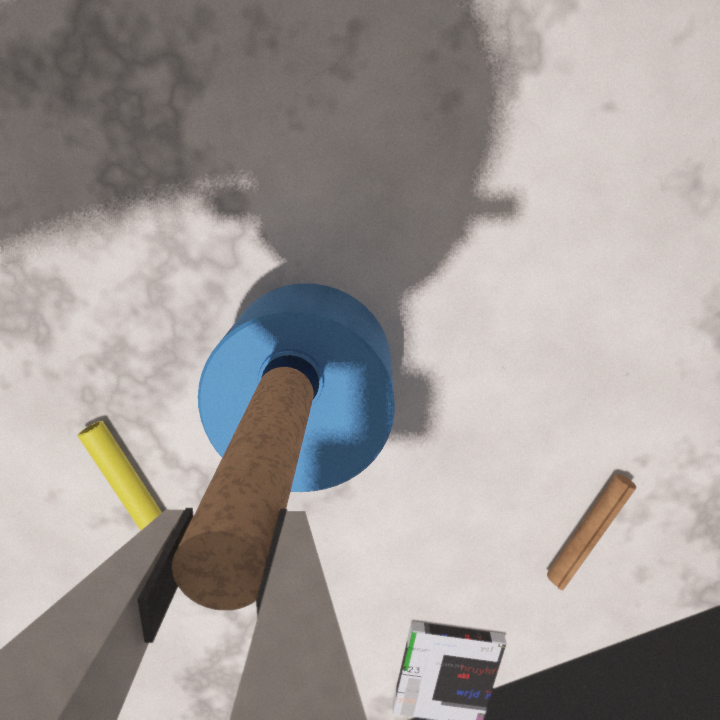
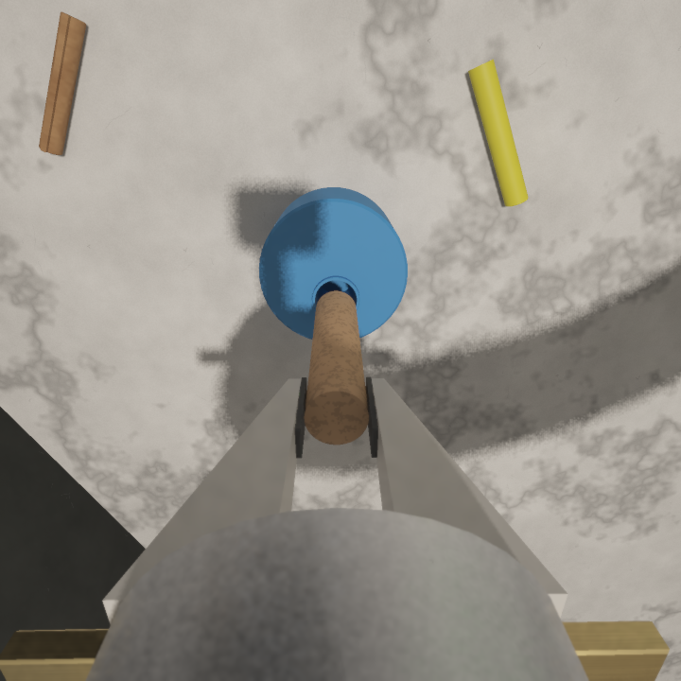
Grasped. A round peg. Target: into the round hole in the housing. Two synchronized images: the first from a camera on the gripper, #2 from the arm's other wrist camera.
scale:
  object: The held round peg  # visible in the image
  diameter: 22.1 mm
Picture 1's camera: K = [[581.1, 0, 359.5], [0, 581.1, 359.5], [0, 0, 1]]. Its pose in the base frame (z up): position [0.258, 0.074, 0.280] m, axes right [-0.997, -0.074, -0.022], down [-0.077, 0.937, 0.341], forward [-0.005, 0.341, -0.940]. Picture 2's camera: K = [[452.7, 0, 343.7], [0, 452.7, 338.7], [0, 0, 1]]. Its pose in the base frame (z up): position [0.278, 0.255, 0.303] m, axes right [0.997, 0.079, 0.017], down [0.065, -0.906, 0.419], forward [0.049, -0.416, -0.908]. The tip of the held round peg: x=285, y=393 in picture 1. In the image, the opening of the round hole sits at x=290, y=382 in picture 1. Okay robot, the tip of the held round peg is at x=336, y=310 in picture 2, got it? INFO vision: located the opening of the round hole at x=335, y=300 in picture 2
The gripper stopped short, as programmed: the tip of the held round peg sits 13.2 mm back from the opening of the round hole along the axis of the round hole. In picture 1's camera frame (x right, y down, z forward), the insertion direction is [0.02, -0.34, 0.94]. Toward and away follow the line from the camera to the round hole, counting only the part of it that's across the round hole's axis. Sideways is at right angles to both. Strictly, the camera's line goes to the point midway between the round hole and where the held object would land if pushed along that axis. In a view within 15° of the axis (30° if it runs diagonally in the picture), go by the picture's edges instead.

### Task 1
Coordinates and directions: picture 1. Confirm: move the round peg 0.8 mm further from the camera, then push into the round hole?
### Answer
Yes. It's already straight, so go ahead.
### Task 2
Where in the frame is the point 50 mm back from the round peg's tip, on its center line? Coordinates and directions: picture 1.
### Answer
x=262, y=456
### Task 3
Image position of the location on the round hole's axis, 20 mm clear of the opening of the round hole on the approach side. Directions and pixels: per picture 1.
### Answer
x=283, y=402
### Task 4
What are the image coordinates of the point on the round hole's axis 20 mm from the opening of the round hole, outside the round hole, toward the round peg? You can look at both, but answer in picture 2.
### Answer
x=336, y=313
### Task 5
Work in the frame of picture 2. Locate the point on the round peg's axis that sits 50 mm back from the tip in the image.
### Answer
x=336, y=350
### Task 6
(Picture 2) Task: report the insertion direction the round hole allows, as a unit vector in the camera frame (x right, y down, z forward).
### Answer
[-0.02, -0.42, 0.91]
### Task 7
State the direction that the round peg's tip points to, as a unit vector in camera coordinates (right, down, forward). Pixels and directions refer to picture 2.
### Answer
[-0.02, -0.42, 0.91]
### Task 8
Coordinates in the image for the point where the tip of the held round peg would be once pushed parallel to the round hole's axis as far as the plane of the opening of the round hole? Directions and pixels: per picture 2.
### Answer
x=336, y=301
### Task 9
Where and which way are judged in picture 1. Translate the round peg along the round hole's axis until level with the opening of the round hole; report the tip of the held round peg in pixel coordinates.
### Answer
x=290, y=380
